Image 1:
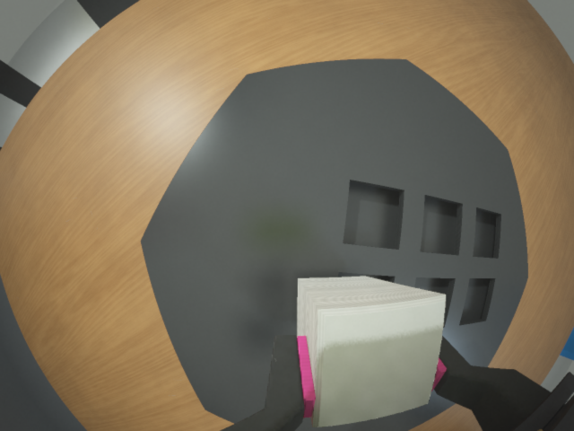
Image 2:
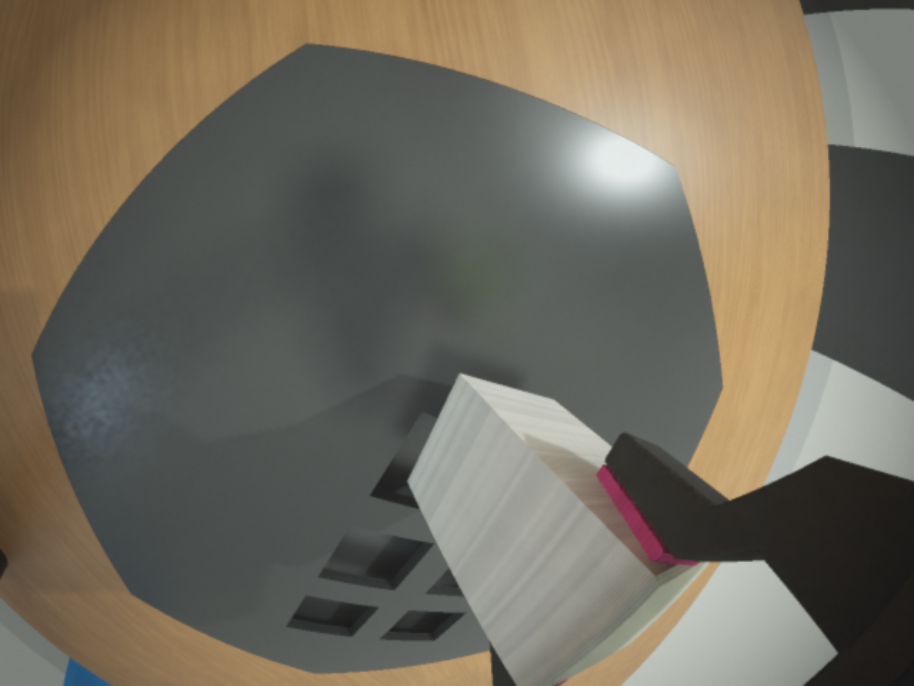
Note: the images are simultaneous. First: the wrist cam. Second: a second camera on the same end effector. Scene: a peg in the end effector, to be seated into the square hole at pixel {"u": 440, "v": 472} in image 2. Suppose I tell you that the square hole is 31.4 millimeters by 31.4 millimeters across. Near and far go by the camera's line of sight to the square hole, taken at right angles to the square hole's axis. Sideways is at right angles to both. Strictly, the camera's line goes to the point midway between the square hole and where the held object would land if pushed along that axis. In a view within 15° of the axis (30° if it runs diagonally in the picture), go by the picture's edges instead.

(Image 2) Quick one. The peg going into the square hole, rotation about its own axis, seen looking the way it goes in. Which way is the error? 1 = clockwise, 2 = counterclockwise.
2
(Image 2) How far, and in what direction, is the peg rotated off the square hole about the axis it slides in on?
7 degrees counterclockwise
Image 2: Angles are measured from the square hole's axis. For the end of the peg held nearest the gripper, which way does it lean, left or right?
right
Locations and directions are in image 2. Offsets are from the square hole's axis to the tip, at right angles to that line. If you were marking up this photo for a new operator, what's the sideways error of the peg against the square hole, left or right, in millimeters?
Right, 14.4 mm
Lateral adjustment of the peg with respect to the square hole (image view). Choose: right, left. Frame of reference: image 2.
Left
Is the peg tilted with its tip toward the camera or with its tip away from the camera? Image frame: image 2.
It's tilted 4° with its tip toward the camera.
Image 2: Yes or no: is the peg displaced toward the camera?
Yes
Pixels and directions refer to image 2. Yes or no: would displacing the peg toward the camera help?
No
